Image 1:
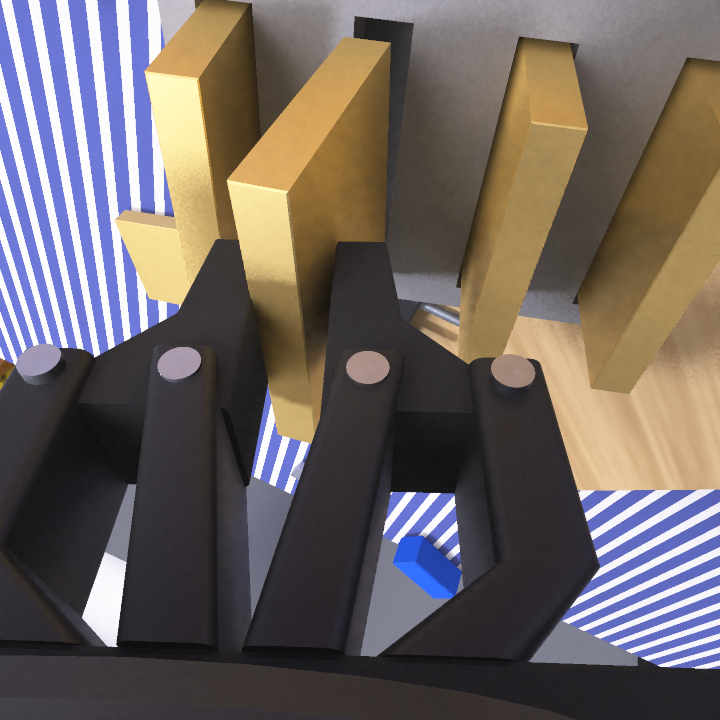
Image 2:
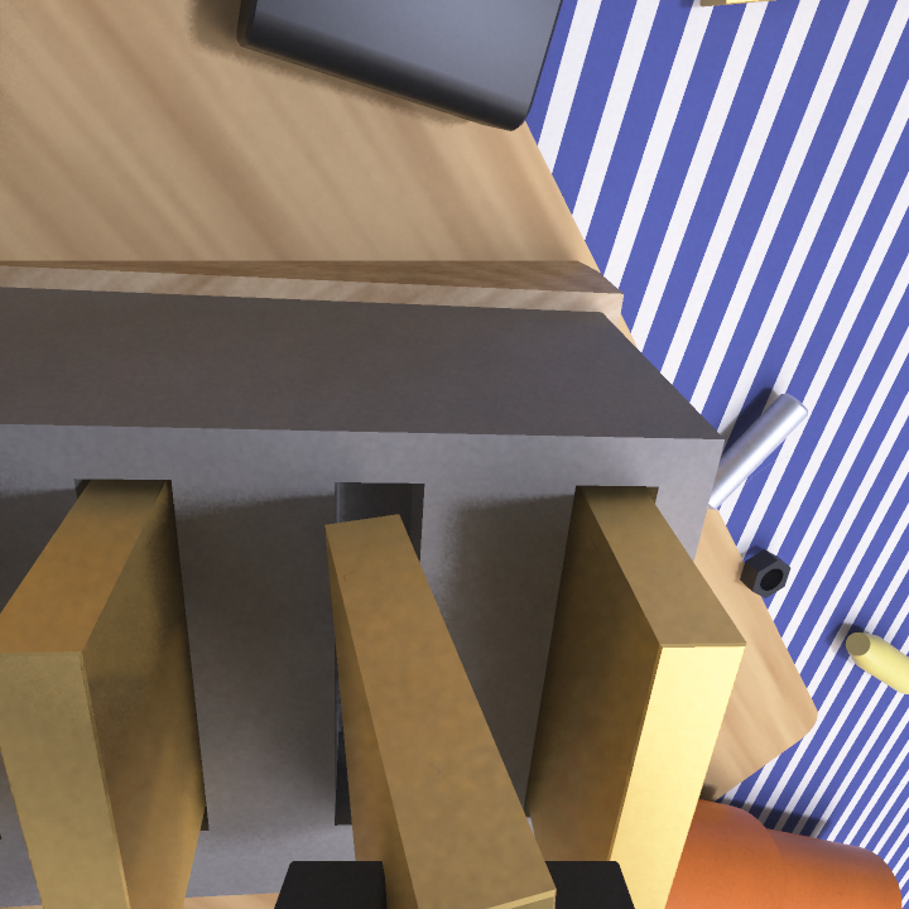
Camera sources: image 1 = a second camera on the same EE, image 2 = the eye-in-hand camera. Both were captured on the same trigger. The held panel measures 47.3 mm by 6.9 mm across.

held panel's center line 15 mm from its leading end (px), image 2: [404, 830]
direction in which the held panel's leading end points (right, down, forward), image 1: [0.31, -0.73, 0.62]

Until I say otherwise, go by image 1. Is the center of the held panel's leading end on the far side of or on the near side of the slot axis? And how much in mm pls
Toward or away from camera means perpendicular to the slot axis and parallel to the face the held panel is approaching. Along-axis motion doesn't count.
0.1 mm to the near side
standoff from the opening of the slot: 5.0 mm
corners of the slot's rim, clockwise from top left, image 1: [354, 15], [414, 23], [382, 277], [341, 271]
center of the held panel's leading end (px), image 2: [374, 709]
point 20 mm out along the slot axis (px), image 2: [375, 835]
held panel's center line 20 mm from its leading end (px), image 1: [327, 257]
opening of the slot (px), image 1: [371, 169]
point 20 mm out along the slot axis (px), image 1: [354, 239]
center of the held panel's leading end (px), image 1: [367, 185]
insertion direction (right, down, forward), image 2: [-0.10, -0.45, 0.89]
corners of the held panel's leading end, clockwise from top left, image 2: [324, 523], [398, 513], [411, 848], [355, 862]
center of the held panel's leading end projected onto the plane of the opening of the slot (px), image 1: [371, 169]
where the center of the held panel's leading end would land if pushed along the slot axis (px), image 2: [374, 675]
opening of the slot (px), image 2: [374, 675]

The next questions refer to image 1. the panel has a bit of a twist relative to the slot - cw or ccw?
ccw

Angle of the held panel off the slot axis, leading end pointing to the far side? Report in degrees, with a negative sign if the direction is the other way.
-2

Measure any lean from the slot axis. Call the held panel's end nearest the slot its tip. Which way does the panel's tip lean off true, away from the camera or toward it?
Toward

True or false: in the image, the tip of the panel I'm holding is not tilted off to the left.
True

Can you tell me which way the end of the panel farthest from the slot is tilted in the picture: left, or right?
Left
